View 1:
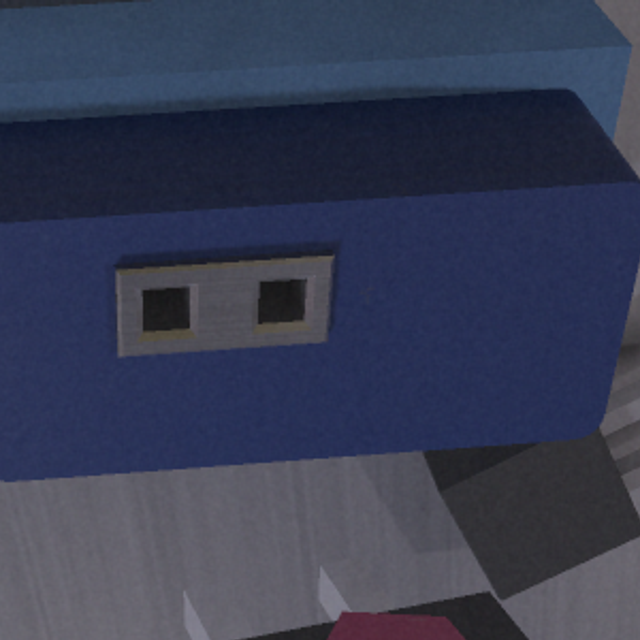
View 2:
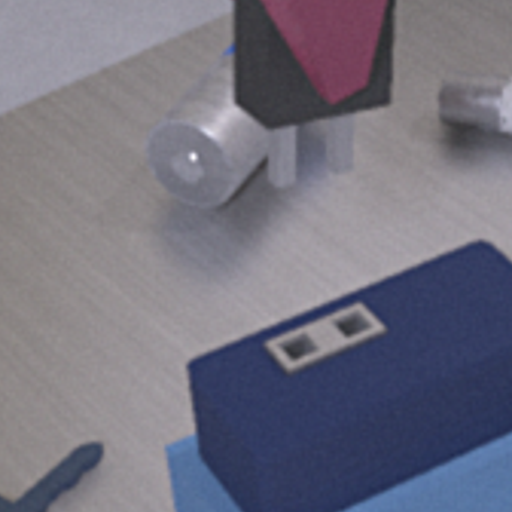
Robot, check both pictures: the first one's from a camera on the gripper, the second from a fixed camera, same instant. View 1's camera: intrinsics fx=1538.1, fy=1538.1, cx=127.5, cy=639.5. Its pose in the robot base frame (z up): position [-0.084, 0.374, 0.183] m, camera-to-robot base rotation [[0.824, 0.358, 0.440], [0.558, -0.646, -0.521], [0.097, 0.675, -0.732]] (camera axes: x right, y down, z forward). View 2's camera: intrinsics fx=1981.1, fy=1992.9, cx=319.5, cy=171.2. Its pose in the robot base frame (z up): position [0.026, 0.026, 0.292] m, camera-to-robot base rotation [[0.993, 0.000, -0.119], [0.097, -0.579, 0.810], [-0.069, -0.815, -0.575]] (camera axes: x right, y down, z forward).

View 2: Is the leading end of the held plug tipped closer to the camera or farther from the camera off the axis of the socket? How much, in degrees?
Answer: 10° closer
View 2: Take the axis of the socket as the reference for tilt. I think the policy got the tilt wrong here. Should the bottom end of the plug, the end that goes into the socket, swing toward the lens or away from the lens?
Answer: away
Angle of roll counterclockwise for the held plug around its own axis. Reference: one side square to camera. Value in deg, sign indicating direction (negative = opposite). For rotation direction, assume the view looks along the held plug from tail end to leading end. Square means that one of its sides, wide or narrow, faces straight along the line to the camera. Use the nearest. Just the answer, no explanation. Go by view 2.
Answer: 30
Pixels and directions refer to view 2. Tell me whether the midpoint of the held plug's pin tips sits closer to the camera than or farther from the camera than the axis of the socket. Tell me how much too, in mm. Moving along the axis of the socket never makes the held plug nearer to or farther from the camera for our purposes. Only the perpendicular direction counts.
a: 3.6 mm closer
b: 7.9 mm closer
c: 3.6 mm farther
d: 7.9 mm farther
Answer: a
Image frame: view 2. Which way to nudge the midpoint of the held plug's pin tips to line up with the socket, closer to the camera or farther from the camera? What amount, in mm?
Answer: 3.6 mm farther
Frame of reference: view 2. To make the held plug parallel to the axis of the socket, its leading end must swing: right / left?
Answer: right
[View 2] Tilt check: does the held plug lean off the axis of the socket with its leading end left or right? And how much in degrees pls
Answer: 6° left
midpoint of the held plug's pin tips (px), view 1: [272, 591]
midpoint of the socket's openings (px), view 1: [225, 309]
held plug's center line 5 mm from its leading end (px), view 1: [292, 624]
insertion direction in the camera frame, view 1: [-0.10, -0.67, 0.73]
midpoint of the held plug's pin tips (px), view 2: [310, 175]
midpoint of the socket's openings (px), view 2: [325, 335]
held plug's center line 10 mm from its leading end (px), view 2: [312, 124]
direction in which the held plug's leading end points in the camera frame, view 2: [-0.02, 0.91, 0.42]
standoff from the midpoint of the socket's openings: 40.5 mm
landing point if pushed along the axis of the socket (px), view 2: [325, 347]
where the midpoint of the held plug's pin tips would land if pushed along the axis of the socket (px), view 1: [207, 337]
